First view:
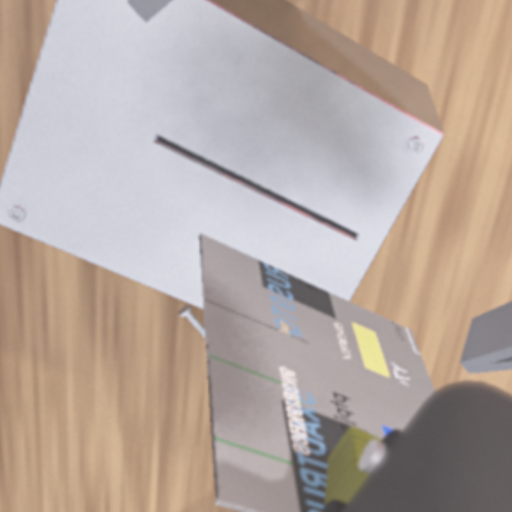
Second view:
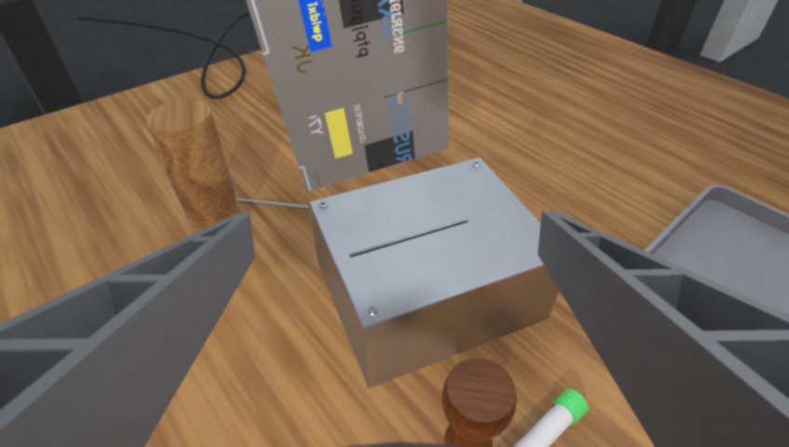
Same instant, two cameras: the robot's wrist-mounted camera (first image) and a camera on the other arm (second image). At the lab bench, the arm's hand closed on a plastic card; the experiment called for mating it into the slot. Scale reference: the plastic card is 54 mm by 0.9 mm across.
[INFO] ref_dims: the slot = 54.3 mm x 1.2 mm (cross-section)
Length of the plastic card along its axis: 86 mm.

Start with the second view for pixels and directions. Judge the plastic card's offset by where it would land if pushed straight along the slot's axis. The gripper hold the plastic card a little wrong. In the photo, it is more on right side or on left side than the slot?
Left side
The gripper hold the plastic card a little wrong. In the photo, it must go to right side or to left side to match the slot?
Right side
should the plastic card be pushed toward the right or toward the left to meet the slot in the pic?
toward the right
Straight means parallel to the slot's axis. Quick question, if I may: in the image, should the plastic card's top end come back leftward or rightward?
It should come back 5.1° rightward.
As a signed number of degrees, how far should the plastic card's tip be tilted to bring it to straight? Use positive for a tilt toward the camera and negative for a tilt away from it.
+4.3°
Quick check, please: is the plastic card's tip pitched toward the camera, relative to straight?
No
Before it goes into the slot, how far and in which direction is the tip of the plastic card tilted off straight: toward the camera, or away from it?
4.3° away from the camera
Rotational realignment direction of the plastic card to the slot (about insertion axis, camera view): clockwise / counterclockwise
counterclockwise
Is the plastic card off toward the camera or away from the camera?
toward the camera
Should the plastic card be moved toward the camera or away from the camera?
away from the camera
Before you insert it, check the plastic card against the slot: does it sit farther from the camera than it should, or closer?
Closer
